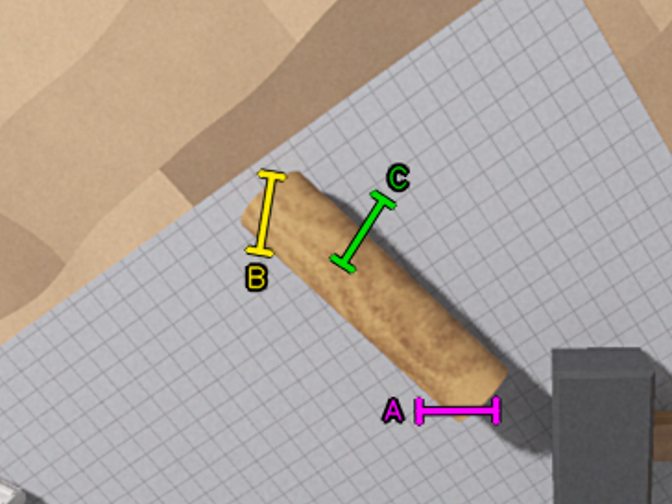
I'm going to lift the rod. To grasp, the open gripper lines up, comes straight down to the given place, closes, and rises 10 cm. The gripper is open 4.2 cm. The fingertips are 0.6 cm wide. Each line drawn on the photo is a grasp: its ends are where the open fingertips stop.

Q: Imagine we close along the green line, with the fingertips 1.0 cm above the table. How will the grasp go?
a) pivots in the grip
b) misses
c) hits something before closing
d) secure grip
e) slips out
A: c
